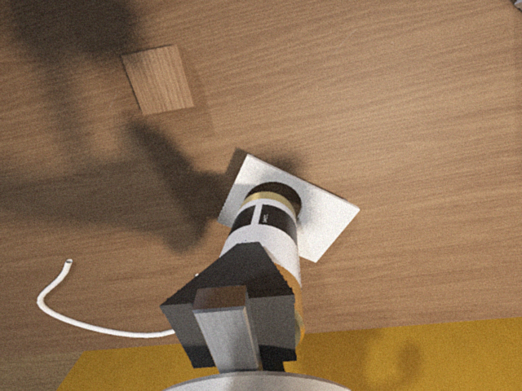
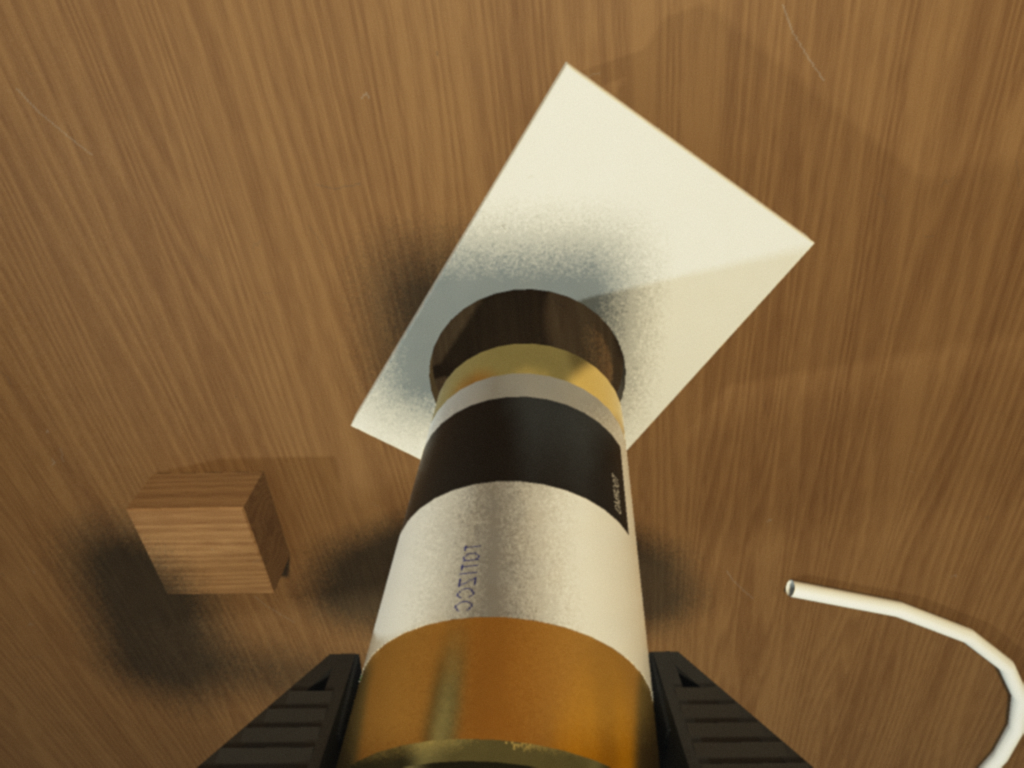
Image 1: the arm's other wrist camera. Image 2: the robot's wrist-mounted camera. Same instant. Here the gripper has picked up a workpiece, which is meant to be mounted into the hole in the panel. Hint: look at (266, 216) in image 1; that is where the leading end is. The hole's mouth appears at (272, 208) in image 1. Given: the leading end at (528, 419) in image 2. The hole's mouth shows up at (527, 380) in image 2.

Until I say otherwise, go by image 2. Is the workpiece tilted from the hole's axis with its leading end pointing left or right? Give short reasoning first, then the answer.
Leading end at (528, 419)
50 mm back along its center line: (517, 553)
If it were straight, that would be at (526, 544)
The difference has a component of 8.5 px left
At about 4.38 px/mm, that's 8.5 / 4.38 = 1.9 mm
Its tail end leans asin(1.9 / 50) = 2° that way, so its leading end points right
So: Right
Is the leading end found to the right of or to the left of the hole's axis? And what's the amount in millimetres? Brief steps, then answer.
Leading end at (528, 419), hole at (527, 380)
Gap along the axis ≈ 12.8 mm
Pushed straight in, it lands at (529, 395)
Its miss has a component of 2.2 px right
Scale that way ≈ 3.28 px/mm
Offset = 2.2 / 3.28 = 0.7 mm
So: 0.7 mm right
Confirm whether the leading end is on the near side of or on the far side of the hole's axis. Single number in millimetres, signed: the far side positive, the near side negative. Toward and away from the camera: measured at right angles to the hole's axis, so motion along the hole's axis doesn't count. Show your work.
Image 2: leading end at (528, 419), hole at (527, 380)
Image 1: leading end at (266, 216), hole at (272, 208)
Let g be the gap along the axis, d the offset away from image 2's camera, and s the offset to the right in image 2
s ≈ 0.7 mm
In image 2 it looks 11.4 mm out along the axis: 0.52 g + 0.86 d = 11.4
In image 1 it looks -5.5 mm across the axis (right is positive): -1.0 d + 0.06 s = -5.5
Solving: g = 12.8 mm, d = 5.5 mm
So: 5.5
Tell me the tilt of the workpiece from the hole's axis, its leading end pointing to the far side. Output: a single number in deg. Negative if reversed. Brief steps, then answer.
Leading end at (528, 419)
50 mm back along its center line: (517, 553)
If it were straight, that would be at (526, 544)
The difference has a component of 9.7 px to the far side
At about 3.14 px/mm, that's 9.7 / 3.14 = 3.1 mm
Its tail end leans asin(3.1 / 50) = 4° that way, so its leading end points to the near side
So: -4
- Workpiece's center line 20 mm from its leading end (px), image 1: (264, 228)
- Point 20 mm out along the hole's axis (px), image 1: (272, 220)
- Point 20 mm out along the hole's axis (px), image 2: (526, 417)
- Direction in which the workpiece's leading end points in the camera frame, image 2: [0.06, -0.59, 0.81]
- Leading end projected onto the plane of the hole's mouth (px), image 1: (267, 209)
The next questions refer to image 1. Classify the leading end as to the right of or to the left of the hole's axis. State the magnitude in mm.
5.4 mm left
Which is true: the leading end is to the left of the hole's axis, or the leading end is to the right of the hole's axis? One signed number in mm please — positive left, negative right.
5.4
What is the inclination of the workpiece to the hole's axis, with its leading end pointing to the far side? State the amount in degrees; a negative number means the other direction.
2
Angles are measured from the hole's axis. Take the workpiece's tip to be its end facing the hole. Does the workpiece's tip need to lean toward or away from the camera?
It needs to lean toward the camera.
